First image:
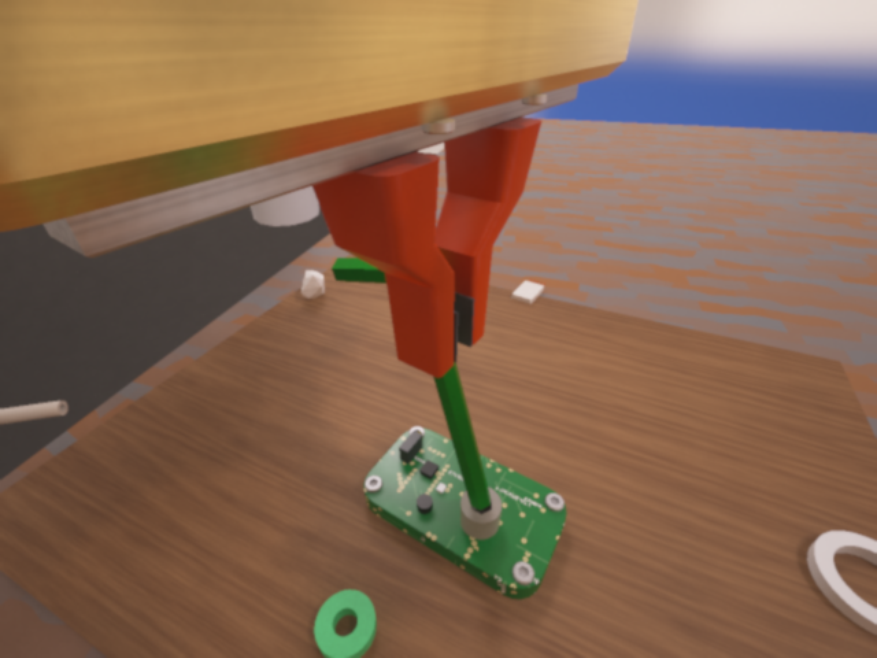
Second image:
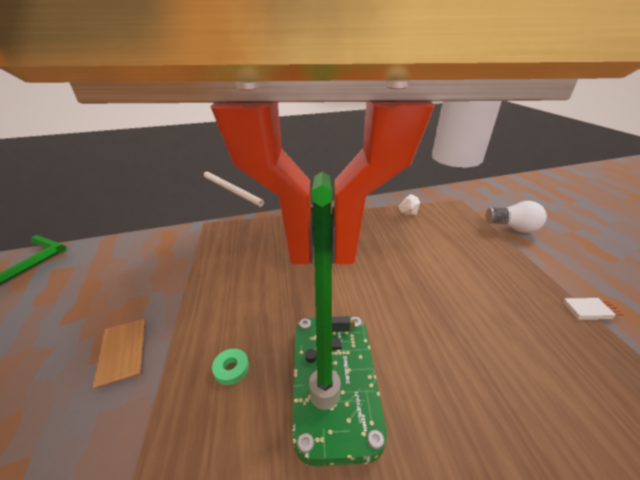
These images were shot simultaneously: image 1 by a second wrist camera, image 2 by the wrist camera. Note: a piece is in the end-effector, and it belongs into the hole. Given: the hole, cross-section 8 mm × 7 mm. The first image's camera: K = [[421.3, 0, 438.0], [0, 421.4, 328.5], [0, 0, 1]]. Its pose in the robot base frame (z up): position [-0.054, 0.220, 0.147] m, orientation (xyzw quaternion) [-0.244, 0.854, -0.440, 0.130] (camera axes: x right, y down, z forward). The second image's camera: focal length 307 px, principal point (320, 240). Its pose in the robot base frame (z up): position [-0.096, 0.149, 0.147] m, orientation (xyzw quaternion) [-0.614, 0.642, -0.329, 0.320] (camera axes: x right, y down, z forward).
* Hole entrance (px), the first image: (481, 503)
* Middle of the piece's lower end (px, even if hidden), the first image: (480, 501)
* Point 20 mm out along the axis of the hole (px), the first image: (484, 465)
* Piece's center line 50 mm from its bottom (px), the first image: (447, 378)
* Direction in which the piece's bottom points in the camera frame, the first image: [0.23, 0.87, 0.44]
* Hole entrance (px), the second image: (324, 382)
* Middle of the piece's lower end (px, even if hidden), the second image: (324, 380)
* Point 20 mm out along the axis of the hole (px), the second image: (324, 354)
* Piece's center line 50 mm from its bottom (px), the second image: (323, 277)
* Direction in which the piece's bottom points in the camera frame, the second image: [0.02, 0.94, 0.34]
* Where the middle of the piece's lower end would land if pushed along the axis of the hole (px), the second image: (324, 382)
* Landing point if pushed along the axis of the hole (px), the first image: (480, 503)
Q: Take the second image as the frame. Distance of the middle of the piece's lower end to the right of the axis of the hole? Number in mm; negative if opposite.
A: 0
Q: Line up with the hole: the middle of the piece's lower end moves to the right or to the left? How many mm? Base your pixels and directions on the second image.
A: 0 mm
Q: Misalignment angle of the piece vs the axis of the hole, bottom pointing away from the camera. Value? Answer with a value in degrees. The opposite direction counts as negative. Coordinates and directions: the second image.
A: -16
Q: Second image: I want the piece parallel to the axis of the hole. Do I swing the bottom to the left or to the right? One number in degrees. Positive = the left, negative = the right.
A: +1
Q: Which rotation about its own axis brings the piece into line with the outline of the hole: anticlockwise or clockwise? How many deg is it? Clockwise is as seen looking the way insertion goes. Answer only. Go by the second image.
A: Anticlockwise, 3 degrees
